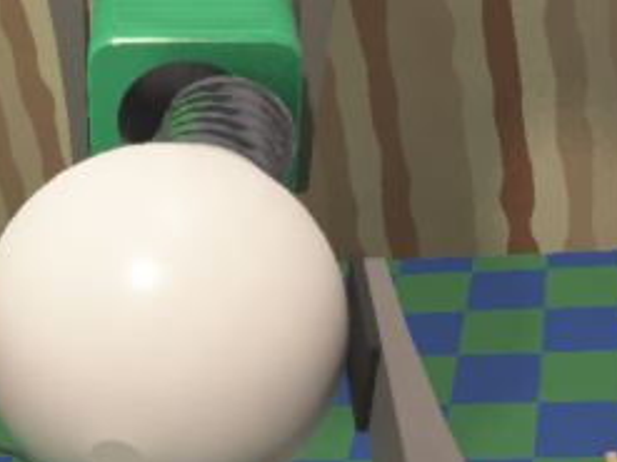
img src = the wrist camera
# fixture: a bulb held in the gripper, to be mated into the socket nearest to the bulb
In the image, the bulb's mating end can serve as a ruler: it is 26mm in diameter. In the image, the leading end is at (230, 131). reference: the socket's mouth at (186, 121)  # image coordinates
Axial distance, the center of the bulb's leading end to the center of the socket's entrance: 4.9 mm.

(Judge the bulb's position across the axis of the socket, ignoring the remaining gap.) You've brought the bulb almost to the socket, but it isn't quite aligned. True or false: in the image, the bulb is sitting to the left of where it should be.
False
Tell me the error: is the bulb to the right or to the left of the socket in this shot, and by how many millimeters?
To the right, 8.4 millimeters
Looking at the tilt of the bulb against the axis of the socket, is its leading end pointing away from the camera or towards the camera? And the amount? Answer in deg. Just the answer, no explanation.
1 degree away
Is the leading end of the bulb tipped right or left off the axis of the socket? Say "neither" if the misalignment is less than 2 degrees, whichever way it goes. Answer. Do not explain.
Right
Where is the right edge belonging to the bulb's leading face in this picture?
(292, 135)
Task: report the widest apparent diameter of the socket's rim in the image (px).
138
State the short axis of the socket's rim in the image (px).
117
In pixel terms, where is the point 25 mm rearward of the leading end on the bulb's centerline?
(205, 205)
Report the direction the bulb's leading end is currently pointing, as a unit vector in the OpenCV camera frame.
[0.22, -0.62, 0.76]
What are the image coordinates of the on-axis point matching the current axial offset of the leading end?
(186, 134)
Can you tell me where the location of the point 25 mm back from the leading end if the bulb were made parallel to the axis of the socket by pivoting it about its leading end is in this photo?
(237, 207)
